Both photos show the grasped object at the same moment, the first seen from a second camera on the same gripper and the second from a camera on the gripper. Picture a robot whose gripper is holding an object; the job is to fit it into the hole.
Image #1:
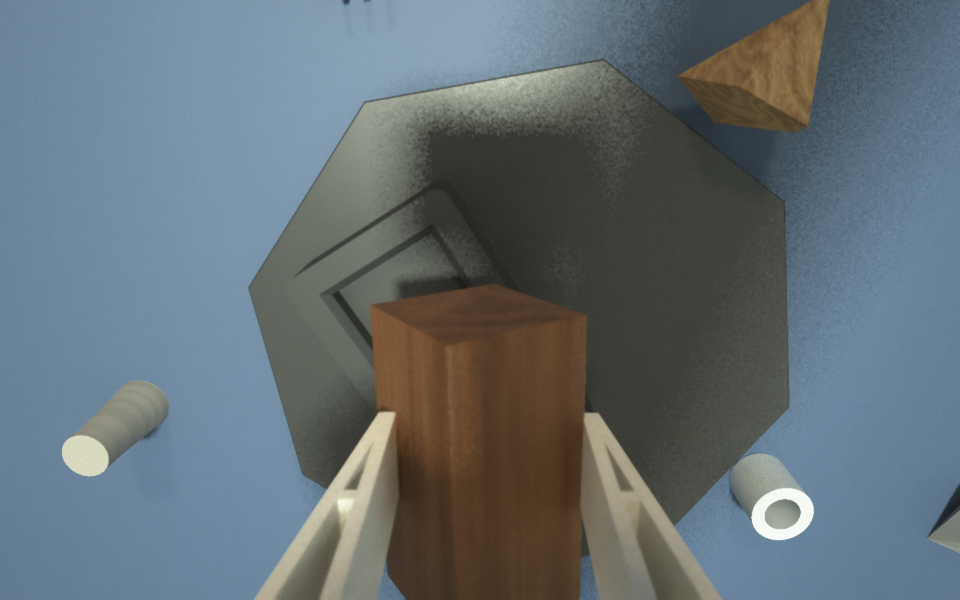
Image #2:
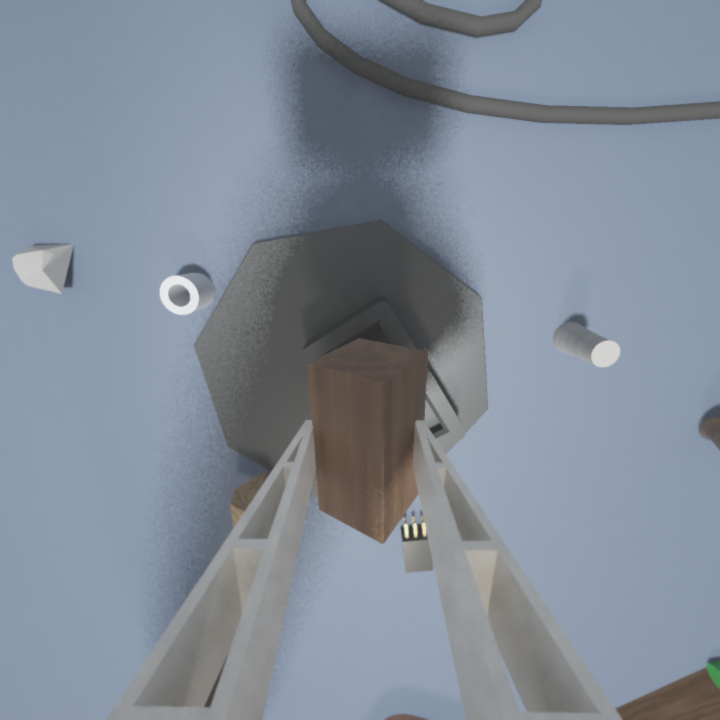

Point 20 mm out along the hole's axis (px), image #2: (389, 416)
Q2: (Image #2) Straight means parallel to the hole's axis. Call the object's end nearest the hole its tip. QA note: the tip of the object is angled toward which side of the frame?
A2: Right
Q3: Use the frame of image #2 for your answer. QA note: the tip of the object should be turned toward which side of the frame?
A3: Left
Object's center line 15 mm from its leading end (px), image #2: (370, 435)
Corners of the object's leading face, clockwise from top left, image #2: (361, 339), (427, 352), (419, 488), (363, 465)
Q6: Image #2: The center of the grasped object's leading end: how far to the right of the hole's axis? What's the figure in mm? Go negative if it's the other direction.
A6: 0.9
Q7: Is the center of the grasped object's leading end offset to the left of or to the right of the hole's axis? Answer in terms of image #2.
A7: Right
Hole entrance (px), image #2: (386, 396)
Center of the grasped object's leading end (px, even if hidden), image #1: (439, 428)
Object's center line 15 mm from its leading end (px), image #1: (477, 458)
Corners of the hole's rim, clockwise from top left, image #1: (330, 297), (430, 234), (560, 431), (464, 482)
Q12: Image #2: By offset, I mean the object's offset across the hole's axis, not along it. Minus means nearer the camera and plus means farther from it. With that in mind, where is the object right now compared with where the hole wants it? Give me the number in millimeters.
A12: -2.9 mm
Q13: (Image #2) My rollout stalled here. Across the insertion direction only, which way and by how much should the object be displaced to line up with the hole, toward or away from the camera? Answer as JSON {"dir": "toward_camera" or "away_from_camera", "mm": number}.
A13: {"dir": "away_from_camera", "mm": 2.9}
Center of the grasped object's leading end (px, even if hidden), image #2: (391, 416)
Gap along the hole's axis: 25.2 mm
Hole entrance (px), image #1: (448, 366)
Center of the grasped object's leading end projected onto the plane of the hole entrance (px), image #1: (447, 377)
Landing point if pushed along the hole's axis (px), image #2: (387, 389)
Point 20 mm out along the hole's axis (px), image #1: (442, 404)
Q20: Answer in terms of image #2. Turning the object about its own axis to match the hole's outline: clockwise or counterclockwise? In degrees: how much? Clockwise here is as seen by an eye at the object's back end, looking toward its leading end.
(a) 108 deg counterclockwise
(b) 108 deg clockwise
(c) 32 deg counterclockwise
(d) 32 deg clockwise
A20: c
